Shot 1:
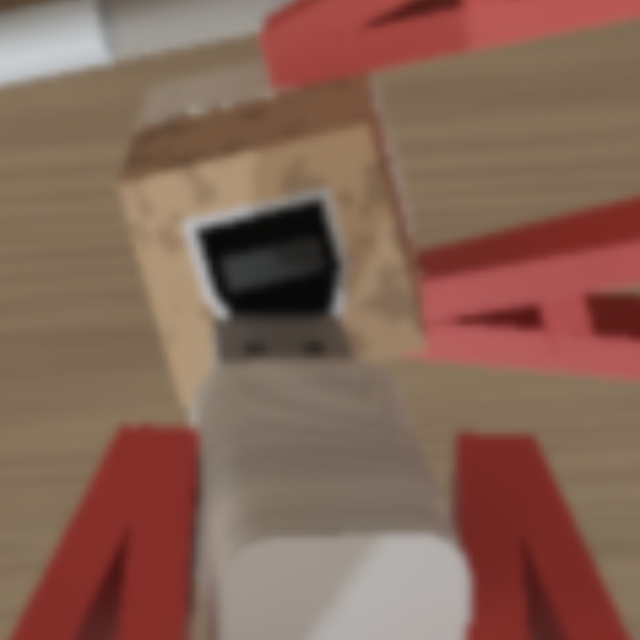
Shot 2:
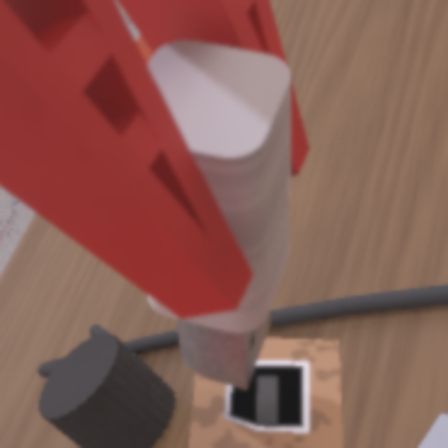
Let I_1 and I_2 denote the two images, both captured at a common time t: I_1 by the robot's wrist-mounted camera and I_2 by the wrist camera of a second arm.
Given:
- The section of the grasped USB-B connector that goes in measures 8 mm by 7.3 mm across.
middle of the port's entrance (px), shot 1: (273, 268)
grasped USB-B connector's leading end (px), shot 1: (274, 370)
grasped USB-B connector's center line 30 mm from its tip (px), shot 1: (332, 602)
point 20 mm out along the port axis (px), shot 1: (261, 392)
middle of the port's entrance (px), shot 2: (267, 394)
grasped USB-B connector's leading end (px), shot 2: (224, 350)
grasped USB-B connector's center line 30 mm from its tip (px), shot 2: (209, 136)
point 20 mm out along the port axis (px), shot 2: (271, 258)
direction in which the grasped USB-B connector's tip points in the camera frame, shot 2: [0.02, 0.61, 0.79]
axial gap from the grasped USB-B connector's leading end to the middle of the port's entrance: 6 mm
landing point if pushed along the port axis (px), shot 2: (225, 387)
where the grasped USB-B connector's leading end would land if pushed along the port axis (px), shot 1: (277, 335)
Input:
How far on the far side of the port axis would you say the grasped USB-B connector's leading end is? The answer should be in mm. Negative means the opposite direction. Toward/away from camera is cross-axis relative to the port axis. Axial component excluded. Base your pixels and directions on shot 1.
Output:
5
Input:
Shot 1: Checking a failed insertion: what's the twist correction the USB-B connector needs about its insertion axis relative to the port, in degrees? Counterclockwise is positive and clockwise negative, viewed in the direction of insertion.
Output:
15°
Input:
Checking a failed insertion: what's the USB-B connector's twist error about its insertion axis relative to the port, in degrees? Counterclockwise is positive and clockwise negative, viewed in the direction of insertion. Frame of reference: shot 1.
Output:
-15°
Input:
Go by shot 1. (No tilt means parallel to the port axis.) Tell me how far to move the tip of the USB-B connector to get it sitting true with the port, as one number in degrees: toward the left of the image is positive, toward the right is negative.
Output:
-7°
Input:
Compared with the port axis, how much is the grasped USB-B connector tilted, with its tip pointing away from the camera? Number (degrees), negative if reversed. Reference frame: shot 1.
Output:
1
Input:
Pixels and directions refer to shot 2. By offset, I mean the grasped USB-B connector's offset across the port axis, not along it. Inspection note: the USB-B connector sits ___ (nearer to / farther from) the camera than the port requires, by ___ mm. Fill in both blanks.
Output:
Farther from, 1 mm
